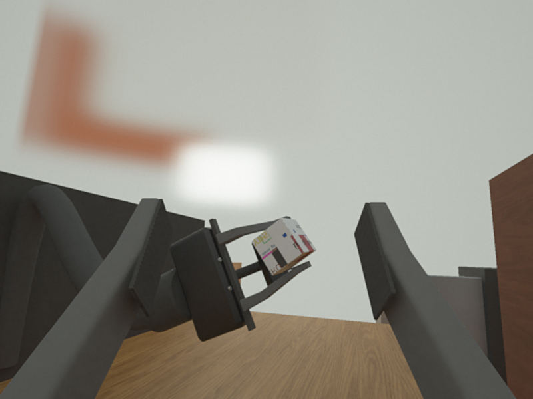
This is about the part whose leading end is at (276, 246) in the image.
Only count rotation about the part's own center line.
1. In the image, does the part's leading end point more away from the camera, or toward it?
toward
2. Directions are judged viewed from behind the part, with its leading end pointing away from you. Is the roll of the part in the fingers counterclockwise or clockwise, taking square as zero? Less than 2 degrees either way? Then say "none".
clockwise
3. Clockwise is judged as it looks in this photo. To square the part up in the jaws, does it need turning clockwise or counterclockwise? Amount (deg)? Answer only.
clockwise, 11.3 degrees
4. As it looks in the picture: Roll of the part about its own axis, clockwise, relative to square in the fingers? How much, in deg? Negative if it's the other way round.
-11.3
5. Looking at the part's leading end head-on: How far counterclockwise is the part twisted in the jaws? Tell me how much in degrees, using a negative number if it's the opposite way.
11.3
